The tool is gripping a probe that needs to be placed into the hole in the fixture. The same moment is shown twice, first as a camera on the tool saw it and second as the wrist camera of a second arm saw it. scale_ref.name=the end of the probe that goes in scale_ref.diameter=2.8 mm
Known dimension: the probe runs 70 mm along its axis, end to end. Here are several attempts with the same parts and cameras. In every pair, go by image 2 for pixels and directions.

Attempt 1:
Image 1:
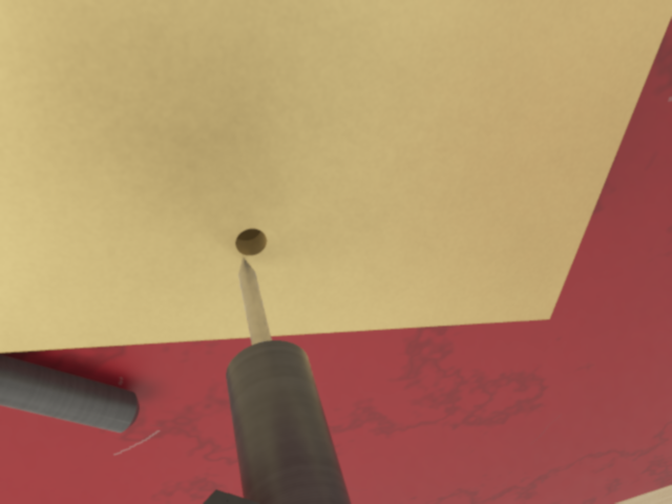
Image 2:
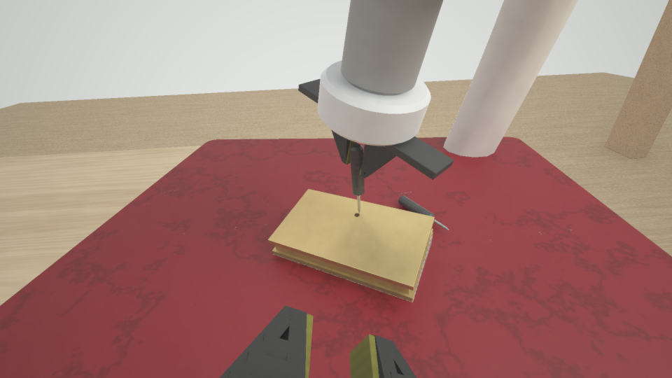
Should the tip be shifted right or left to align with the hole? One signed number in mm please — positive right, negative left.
-2.3

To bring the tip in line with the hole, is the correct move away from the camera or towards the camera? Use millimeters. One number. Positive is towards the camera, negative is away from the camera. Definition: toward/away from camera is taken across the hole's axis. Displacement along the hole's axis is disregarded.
2.2

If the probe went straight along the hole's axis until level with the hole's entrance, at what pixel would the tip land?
(359, 213)

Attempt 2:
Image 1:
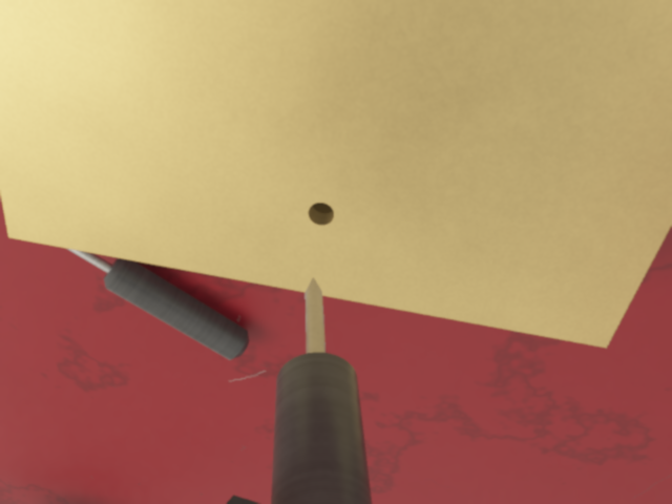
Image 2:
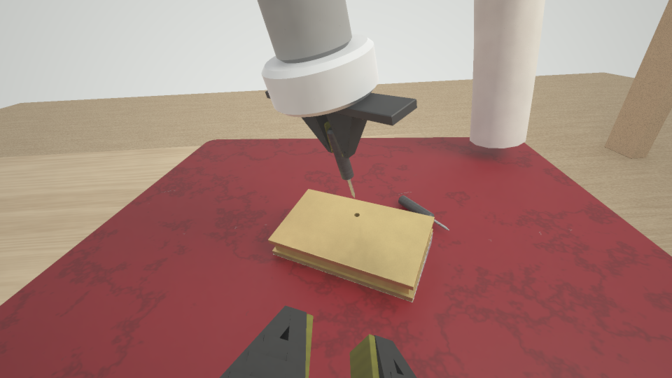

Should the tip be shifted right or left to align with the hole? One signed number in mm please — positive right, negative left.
0.6

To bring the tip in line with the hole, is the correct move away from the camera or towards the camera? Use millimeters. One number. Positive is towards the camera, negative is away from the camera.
1.8

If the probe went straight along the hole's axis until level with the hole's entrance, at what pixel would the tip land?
(356, 213)

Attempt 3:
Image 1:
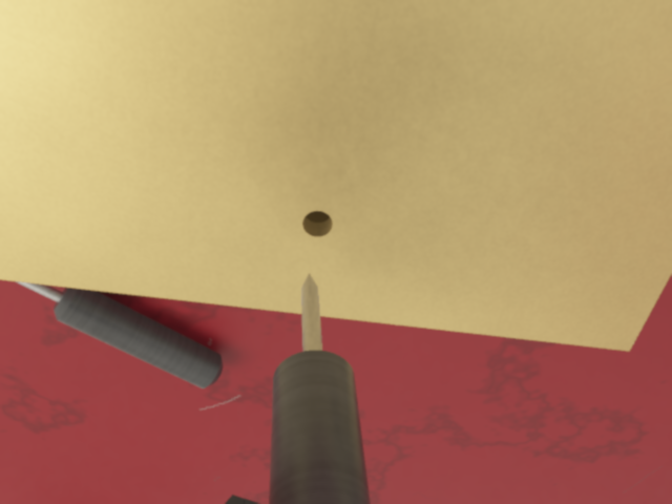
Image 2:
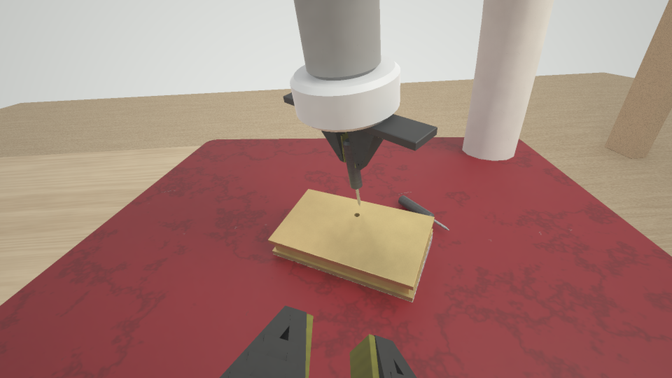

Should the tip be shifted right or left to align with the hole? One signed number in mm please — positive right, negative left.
-3.3

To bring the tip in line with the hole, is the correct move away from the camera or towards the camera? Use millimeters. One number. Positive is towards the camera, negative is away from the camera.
5.8

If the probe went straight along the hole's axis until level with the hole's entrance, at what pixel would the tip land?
(360, 210)

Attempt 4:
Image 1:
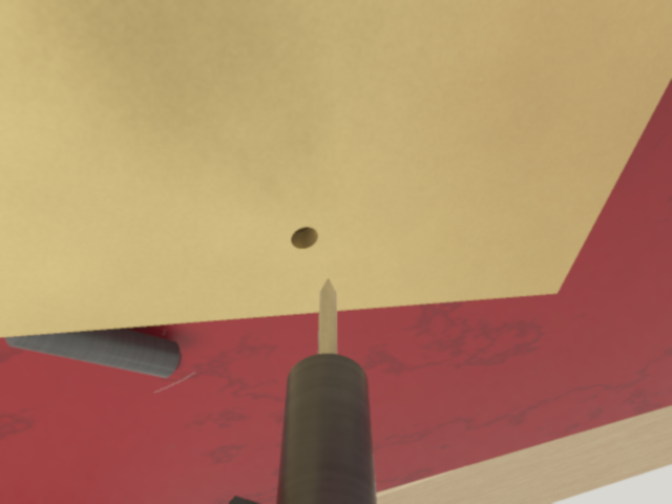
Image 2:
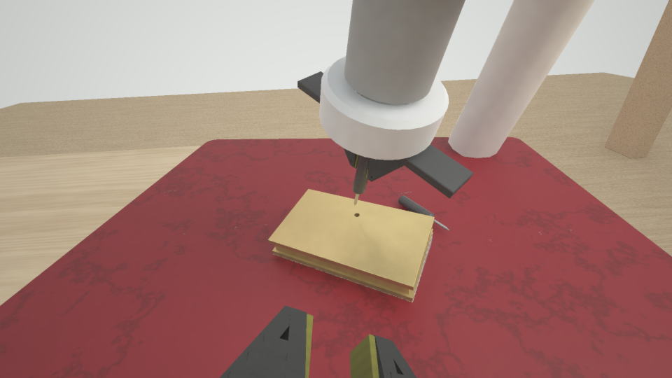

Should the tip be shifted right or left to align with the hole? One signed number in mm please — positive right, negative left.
1.2

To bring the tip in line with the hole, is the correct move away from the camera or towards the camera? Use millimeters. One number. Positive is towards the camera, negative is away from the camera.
0.7

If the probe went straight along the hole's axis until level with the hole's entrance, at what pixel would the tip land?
(355, 214)

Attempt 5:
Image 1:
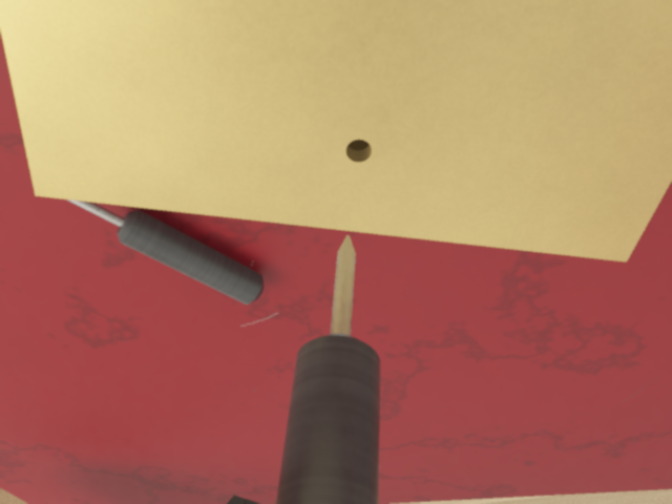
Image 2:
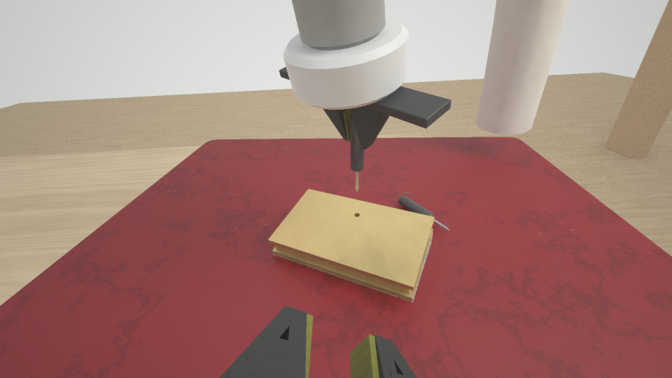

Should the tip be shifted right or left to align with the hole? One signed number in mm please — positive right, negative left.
-2.1

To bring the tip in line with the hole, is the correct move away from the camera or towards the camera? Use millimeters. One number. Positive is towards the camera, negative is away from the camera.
-1.2

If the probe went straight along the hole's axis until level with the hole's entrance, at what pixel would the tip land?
(359, 215)

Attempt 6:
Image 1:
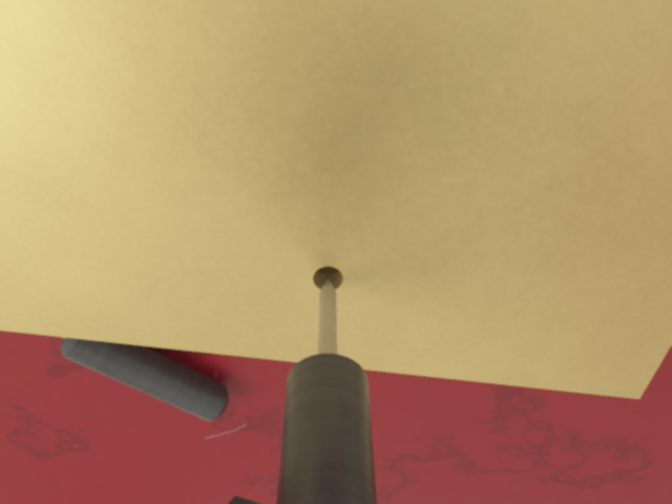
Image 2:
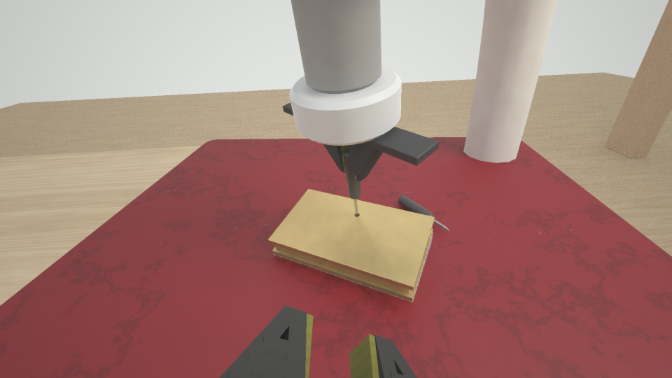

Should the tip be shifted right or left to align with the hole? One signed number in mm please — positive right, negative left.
0.0

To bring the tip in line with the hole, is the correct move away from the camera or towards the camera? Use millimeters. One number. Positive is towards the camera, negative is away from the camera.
0.0

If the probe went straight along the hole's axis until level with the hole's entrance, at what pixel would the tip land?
(357, 214)
